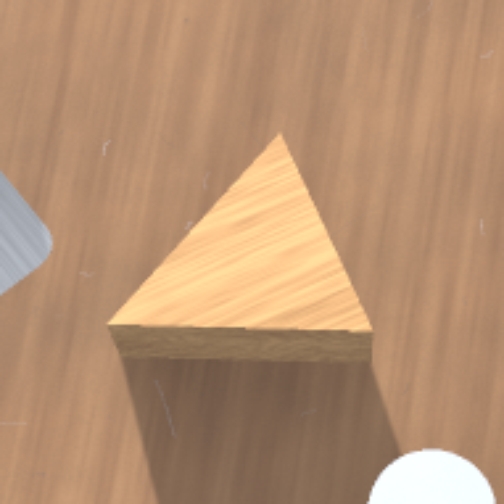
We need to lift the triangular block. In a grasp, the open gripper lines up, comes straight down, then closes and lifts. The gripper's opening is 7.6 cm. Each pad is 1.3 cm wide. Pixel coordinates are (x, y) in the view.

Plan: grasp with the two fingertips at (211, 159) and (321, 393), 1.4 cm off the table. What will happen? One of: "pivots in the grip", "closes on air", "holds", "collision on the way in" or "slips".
holds
